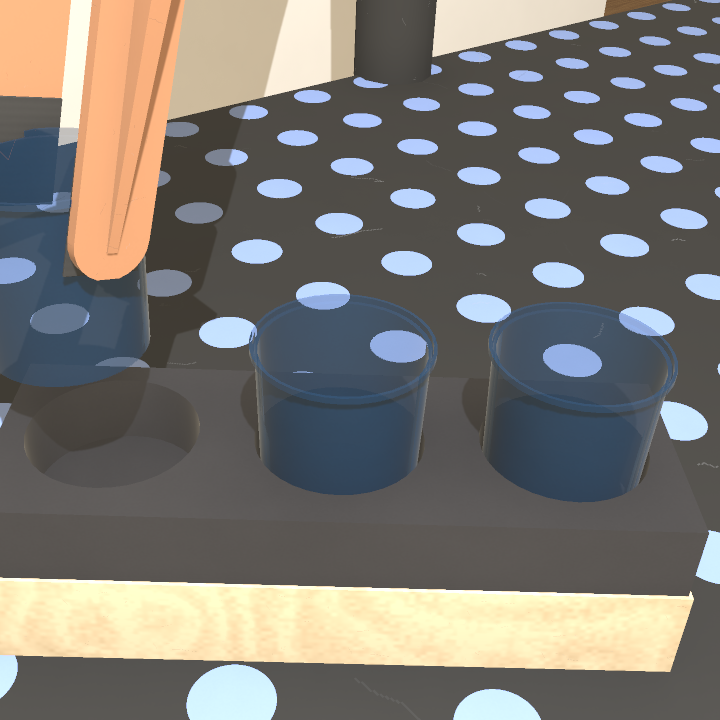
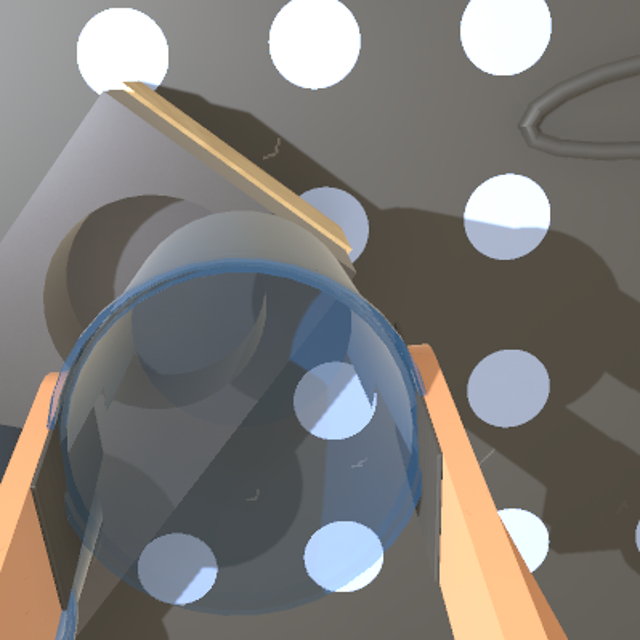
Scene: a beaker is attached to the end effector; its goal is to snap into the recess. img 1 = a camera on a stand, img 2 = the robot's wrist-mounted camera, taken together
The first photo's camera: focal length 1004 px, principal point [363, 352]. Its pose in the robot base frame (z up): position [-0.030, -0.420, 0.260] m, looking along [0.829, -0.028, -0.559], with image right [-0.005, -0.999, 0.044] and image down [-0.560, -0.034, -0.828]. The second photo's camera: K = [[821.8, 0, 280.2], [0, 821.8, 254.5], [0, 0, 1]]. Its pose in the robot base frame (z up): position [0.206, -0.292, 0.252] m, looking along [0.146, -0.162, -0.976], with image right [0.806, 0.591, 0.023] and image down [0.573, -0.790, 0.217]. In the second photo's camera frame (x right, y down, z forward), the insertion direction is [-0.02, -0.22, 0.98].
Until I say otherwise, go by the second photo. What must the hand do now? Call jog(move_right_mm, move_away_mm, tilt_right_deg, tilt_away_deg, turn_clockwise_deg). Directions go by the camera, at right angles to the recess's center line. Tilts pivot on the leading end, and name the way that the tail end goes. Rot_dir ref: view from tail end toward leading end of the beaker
jog(-20.2, 7.9, -1, 0, 0)
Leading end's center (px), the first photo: [70, 342]
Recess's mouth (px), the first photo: [113, 430]
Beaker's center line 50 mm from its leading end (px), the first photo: [48, 195]
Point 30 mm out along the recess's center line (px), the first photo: [103, 351]
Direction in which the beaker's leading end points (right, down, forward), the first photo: [-0.03, 0.84, 0.55]
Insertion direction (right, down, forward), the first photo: [-0.04, 0.83, 0.56]
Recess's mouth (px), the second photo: [155, 305]
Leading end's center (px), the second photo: [242, 323]
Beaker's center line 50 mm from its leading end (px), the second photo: [241, 417]
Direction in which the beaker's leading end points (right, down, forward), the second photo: [-0.04, -0.22, 0.98]
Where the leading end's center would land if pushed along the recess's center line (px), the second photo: [244, 296]
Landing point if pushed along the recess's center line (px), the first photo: [78, 398]
